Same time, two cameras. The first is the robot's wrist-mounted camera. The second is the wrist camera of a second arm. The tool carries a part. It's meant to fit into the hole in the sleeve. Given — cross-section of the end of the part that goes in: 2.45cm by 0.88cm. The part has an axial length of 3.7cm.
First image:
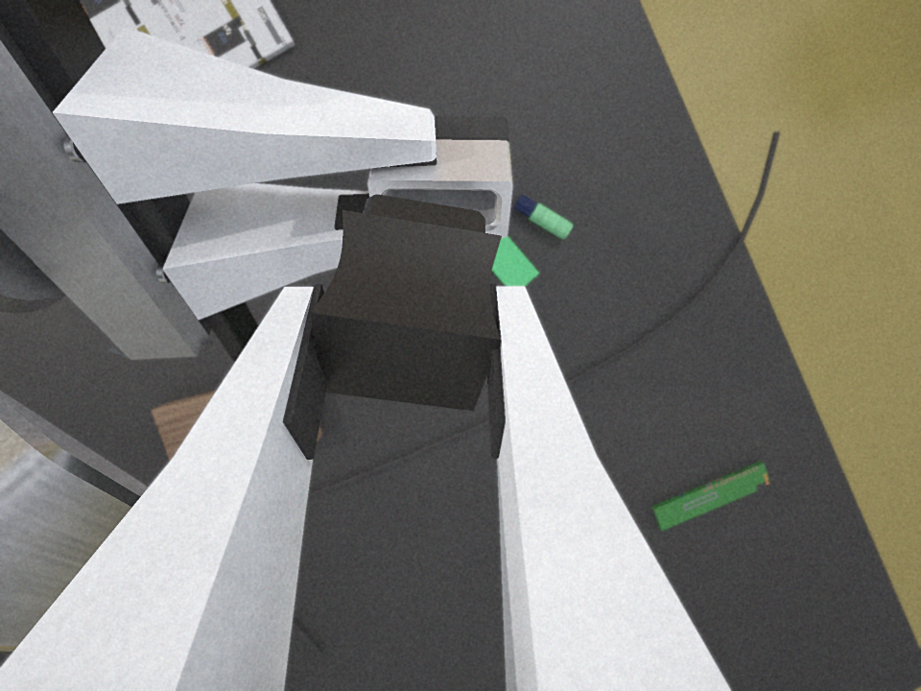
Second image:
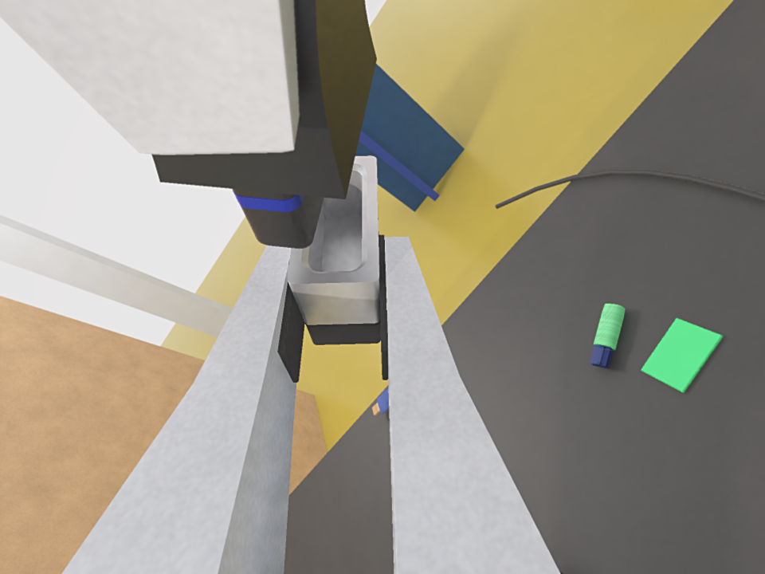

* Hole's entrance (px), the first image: (441, 210)
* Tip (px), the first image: (425, 218)
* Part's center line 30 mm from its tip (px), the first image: (408, 333)
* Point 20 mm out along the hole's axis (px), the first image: (437, 274)
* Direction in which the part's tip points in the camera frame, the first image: [0.06, -0.81, 0.59]
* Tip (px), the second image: (301, 190)
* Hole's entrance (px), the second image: (336, 213)
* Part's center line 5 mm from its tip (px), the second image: (295, 167)
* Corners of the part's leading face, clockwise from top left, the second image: (293, 140), (338, 143), (310, 250), (257, 244)
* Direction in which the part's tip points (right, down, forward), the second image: [0.01, 0.48, 0.88]
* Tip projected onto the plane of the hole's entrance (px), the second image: (309, 224)
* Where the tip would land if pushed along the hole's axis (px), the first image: (428, 192)
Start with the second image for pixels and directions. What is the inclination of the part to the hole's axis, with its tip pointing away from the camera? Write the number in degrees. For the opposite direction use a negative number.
3
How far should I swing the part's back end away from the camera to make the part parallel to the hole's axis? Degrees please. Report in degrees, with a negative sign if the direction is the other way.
3
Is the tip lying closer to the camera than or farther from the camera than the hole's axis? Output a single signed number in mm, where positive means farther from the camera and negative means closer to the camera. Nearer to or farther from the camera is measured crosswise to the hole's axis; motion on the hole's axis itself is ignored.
-1.7
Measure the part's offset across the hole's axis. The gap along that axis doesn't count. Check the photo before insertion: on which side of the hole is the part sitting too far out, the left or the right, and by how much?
The left, 5.3 mm
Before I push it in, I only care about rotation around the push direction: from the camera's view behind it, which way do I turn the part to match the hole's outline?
Counterclockwise
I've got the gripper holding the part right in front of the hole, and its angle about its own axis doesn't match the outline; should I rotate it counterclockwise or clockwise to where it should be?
Rotate it 9° counterclockwise.
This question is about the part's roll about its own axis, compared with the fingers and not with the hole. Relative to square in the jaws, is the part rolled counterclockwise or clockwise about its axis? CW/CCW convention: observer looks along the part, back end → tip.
Clockwise
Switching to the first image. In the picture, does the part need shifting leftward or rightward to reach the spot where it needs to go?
It needs shifting rightward.
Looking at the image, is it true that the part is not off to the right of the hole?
Yes
